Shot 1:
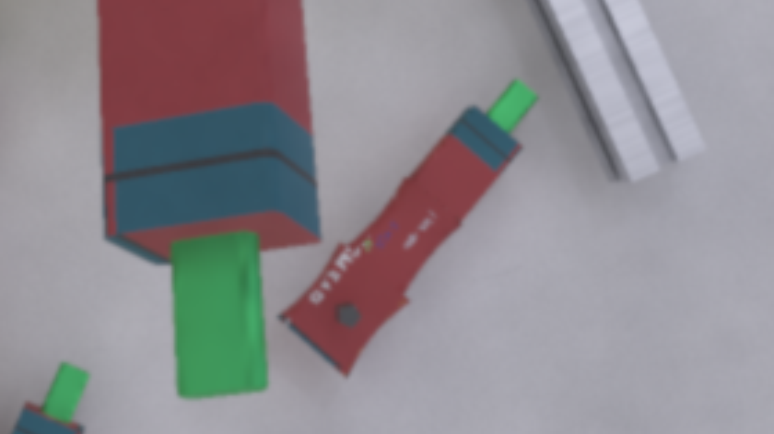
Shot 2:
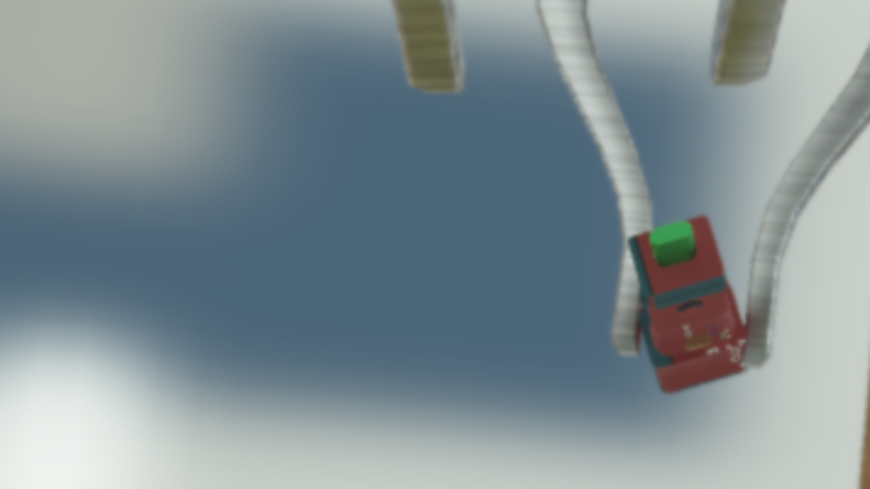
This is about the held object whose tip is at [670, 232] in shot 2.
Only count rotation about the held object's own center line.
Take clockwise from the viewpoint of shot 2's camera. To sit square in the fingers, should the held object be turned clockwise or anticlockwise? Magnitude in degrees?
Clockwise, 23°
